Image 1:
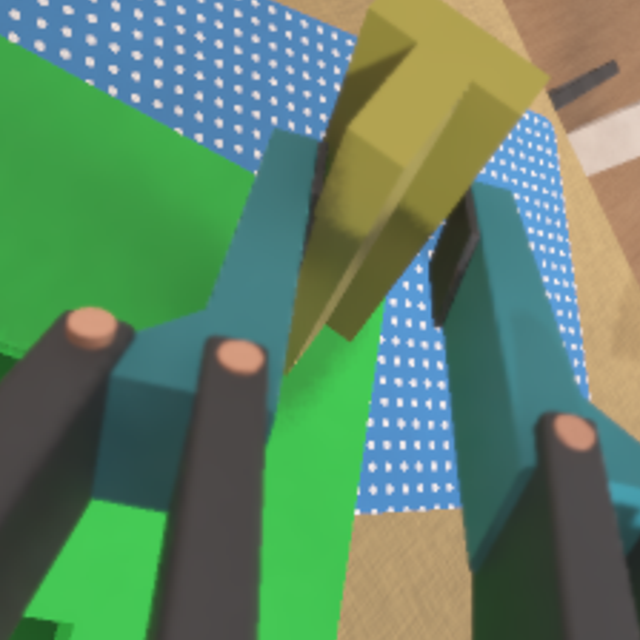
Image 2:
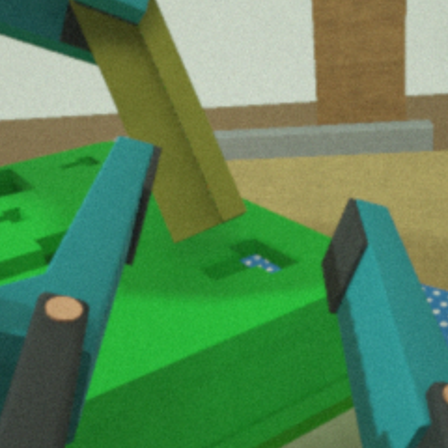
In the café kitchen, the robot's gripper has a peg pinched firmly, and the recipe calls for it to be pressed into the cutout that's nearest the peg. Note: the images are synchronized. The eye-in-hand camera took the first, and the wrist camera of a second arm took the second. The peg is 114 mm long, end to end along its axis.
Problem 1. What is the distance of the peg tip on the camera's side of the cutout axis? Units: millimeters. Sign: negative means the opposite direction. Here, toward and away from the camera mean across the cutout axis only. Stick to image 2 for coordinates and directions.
5
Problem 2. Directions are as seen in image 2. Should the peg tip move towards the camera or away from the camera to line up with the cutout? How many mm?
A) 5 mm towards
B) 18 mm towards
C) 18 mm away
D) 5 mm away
D
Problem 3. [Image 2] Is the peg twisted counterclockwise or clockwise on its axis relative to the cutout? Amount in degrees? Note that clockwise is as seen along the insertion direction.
Clockwise, 24°
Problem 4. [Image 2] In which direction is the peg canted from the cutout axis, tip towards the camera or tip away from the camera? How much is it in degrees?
Towards, 24°
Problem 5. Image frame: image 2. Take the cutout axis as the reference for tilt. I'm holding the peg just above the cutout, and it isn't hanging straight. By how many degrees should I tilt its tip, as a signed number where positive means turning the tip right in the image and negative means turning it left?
-17°
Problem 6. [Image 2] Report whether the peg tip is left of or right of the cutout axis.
Left
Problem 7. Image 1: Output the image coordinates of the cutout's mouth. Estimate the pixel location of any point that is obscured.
[273, 300]
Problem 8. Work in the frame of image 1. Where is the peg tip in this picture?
[301, 327]
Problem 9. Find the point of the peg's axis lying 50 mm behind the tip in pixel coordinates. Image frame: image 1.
[337, 258]
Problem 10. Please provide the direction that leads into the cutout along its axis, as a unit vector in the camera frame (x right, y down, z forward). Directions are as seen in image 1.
[-0.67, 0.26, 0.70]
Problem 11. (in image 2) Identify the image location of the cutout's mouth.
[242, 259]
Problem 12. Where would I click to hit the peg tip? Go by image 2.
[210, 228]
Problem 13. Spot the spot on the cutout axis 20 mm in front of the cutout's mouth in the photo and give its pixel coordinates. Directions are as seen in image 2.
[236, 205]
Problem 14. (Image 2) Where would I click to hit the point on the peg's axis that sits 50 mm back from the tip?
[149, 86]
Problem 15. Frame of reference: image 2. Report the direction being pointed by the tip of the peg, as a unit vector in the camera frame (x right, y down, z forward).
[0.40, 0.92, 0.01]
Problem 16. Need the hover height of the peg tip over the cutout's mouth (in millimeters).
15 mm
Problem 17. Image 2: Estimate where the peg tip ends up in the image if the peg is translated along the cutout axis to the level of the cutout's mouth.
[215, 270]
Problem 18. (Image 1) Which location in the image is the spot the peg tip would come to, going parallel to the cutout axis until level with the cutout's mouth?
[266, 338]
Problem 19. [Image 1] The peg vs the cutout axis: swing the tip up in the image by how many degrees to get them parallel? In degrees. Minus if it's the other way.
13
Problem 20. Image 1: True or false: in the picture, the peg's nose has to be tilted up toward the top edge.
True
